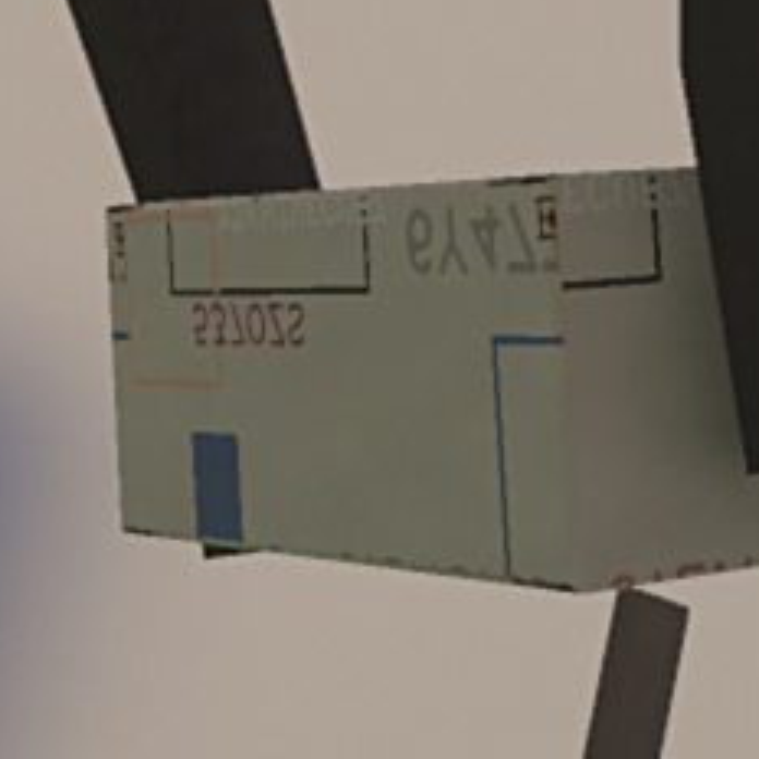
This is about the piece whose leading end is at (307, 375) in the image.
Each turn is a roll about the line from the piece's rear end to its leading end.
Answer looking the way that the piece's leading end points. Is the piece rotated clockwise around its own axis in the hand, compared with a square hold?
no
